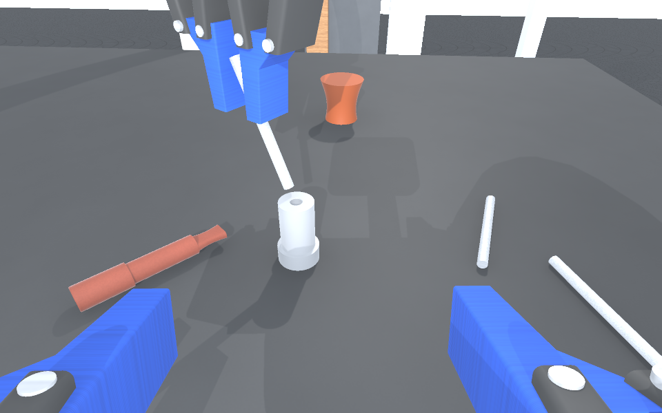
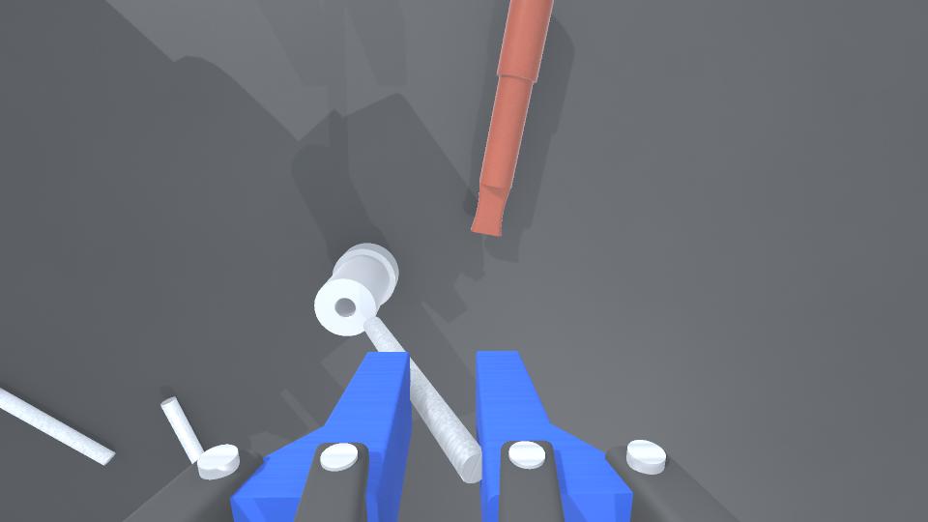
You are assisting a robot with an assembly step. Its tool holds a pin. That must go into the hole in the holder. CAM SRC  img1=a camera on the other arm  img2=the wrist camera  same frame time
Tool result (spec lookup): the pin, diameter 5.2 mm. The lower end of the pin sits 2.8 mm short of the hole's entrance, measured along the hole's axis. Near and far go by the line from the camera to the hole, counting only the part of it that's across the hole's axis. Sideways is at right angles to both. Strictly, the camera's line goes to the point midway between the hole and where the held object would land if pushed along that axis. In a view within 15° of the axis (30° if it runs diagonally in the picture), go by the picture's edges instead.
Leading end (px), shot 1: (289, 187)
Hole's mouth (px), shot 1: (296, 201)
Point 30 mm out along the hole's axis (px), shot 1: (293, 144)
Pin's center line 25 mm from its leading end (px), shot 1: (269, 139)
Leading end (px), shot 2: (372, 325)
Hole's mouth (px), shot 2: (345, 308)
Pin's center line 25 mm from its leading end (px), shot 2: (400, 363)
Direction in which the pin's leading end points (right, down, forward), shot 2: [-0.43, -0.23, 0.87]
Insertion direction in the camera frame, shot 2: [-0.01, -0.27, 0.96]
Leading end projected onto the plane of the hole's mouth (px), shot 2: (374, 321)
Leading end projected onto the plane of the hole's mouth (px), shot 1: (289, 192)
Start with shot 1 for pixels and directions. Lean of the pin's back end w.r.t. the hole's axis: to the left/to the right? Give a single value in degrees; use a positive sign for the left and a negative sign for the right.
18
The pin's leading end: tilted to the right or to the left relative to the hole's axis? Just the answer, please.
Right
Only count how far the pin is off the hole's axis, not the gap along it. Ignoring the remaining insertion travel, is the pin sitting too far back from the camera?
Yes.
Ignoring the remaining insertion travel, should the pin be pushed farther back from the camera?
No.
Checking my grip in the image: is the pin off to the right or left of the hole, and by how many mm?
Left, 3.0 mm
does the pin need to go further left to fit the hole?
no
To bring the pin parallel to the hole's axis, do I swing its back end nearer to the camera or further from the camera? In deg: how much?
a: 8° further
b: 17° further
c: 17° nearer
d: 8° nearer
c
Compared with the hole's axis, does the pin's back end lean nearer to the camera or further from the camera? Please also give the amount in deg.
17° further
